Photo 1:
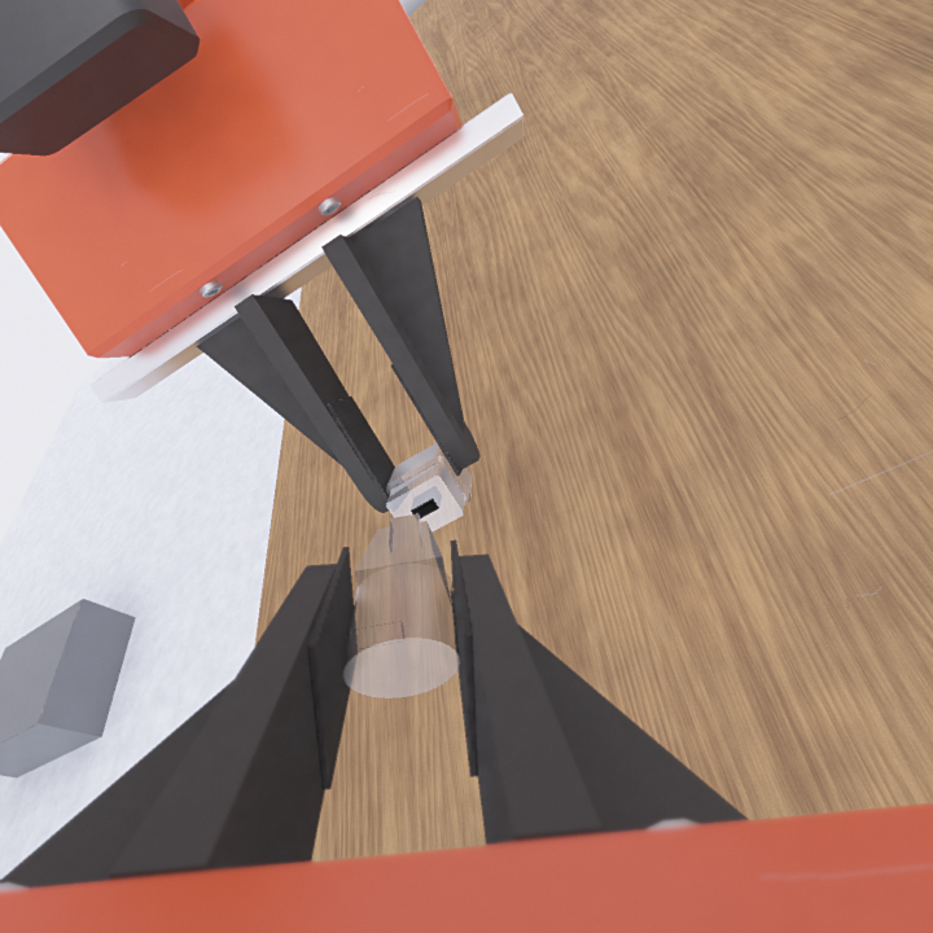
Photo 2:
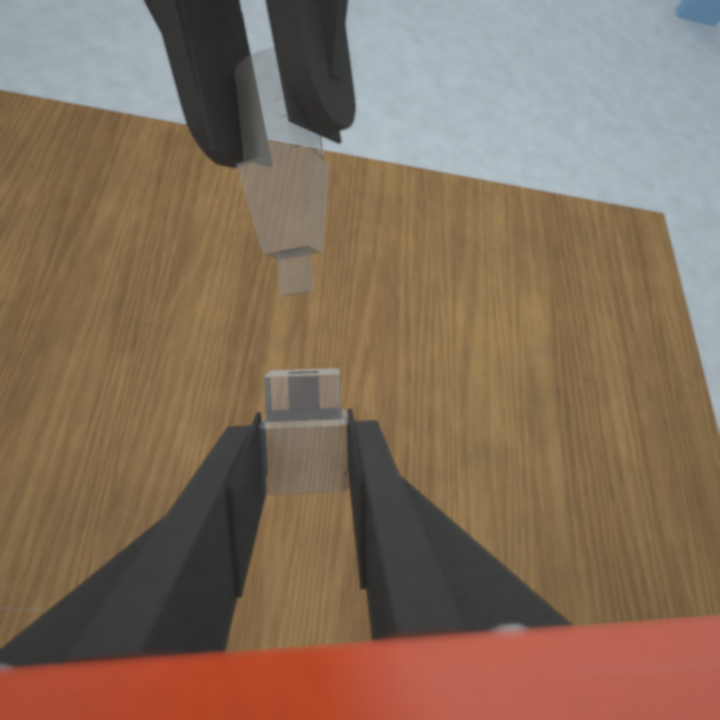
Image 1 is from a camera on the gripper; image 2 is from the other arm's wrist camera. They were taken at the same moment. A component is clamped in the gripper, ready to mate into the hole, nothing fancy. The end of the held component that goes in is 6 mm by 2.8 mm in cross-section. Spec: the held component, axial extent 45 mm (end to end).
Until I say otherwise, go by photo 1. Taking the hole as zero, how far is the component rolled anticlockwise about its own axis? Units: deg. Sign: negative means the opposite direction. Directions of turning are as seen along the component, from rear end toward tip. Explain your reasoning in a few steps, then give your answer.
Across its tip, its midline runs from [391, 523] to [420, 519]
Matched to the hole, that would run from [394, 528] to [418, 514]
So it's rolled about 23° clockwise
Answer: -23

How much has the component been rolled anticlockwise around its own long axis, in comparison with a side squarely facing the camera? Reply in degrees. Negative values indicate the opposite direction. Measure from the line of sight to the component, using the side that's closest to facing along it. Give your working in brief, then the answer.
Across its tip, its midline runs from [391, 523] to [420, 519]
Square to the camera, that would run from [391, 521] to [420, 521]
So it's rolled about 12° anticlockwise
Answer: 12

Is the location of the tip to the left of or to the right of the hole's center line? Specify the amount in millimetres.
left, 3.4 mm

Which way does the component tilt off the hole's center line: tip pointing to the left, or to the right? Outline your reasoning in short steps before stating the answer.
Tip at [406, 521]
30 mm back along its center line: [403, 606]
If it were straight, that would be at [383, 600]
The difference has a component of 21.3 px to the right
At about 6.13 px/mm, that's 21.3 / 6.13 = 3.5 mm
Its rear end leans asin(3.5 / 30) = 7° that way, so its tip points to the left
Answer: left

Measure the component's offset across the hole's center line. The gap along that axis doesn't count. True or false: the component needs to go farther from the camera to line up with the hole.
True

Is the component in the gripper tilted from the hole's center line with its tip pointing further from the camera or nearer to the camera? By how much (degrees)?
nearer, 1°

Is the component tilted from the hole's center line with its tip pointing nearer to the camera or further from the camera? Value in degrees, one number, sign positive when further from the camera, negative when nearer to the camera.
-1

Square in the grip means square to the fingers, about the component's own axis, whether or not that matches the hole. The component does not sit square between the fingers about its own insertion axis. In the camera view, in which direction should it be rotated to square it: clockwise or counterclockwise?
Clockwise
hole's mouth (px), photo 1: [424, 509]
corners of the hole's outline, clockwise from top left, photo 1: [410, 510], [432, 498], [439, 508], [417, 520]
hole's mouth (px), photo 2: [303, 372]
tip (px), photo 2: [297, 293]
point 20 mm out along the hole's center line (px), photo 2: [299, 276]
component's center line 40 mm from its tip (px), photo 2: [276, 91]
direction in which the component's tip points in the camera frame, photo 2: [0.10, 0.99, 0.00]
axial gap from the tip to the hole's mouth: 16.2 mm
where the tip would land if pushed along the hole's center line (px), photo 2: [300, 375]
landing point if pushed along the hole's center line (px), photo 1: [414, 492]

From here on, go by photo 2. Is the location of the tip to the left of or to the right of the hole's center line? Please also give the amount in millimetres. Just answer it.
left, 0.6 mm
